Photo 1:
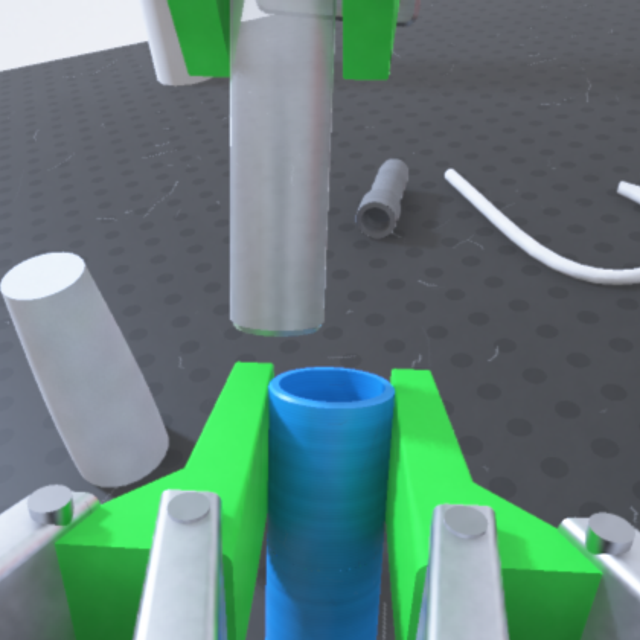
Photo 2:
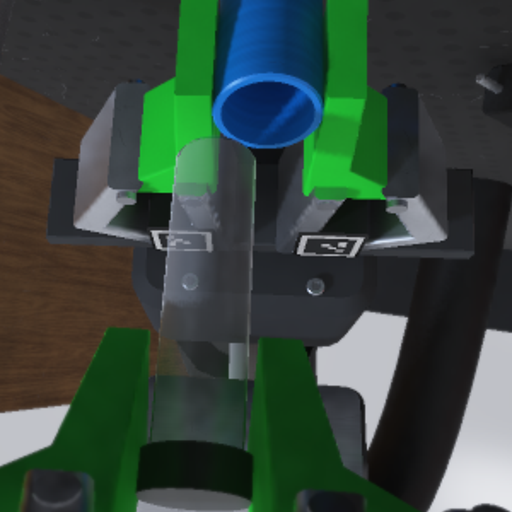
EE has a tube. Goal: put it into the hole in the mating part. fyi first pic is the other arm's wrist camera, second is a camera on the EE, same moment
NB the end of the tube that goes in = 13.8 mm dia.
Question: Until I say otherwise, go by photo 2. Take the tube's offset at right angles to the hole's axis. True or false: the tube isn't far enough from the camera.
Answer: False
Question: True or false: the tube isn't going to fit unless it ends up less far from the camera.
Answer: True
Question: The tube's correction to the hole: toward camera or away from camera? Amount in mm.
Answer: Toward camera, 1.0 mm.
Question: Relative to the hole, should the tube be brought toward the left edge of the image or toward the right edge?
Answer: It should be brought toward the right edge.
